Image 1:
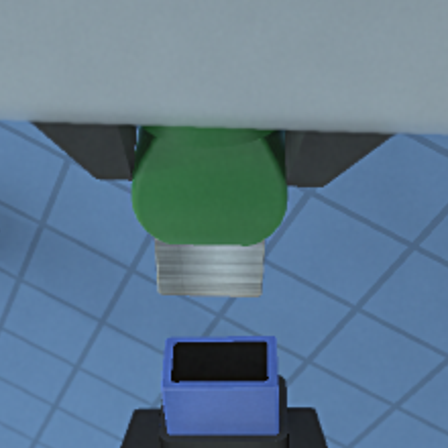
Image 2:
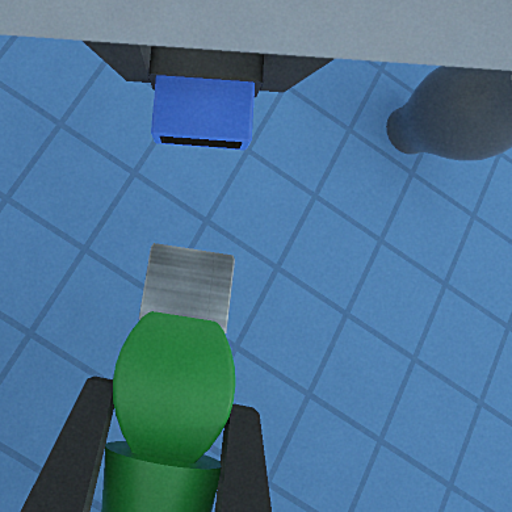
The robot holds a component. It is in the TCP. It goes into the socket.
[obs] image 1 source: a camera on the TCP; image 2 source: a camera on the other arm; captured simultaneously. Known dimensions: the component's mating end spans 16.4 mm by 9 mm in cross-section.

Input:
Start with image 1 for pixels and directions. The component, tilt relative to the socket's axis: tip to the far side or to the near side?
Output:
far side

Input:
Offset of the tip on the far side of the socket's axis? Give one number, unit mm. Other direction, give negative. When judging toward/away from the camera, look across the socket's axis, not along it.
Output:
-2.1

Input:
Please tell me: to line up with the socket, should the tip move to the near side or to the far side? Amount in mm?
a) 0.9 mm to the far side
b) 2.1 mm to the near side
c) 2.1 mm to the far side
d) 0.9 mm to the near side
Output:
c

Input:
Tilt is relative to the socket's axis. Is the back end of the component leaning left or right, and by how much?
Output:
Right, 3.2°

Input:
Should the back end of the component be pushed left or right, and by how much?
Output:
Left, 3.2°

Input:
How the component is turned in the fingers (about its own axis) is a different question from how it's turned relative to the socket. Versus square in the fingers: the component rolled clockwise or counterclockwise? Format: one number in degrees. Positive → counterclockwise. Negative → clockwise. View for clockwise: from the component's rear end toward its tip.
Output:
-0.1
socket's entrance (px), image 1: [219, 361]
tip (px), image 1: [210, 275]
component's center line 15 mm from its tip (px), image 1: [210, 210]
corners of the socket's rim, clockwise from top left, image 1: [173, 342], [267, 341], [268, 381], [170, 382]
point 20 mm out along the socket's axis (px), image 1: [212, 276]
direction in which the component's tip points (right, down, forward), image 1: [0.04, 0.69, 0.72]
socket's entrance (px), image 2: [200, 142]
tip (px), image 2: [193, 251]
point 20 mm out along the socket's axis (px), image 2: [193, 240]
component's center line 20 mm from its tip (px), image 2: [177, 359]
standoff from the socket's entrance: 22.3 mm
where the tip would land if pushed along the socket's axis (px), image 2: [201, 141]
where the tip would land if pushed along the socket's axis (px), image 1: [219, 370]
